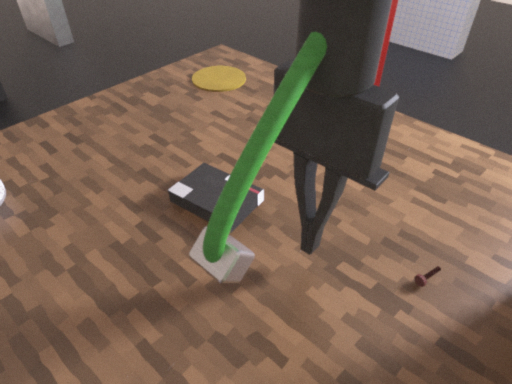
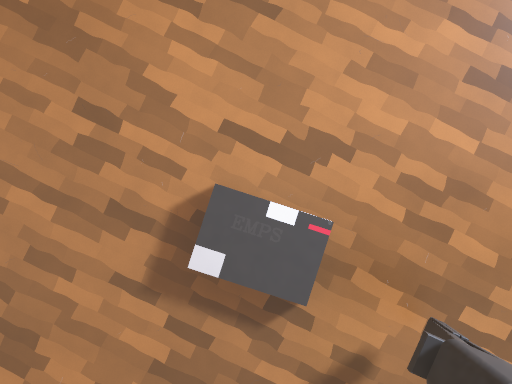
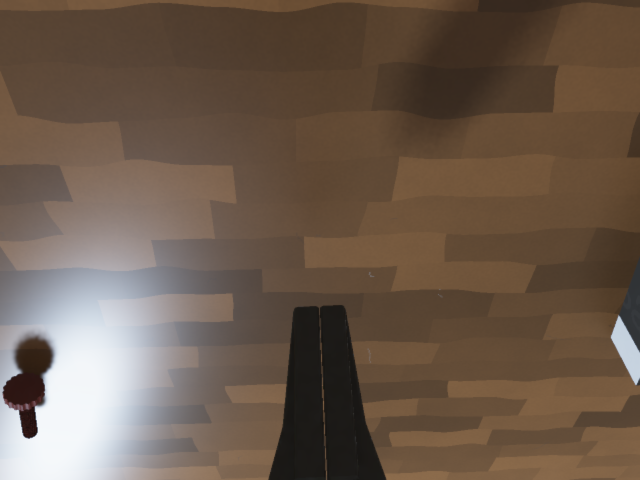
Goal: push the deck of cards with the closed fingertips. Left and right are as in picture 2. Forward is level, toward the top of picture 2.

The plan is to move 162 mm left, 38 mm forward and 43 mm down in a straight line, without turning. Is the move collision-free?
No
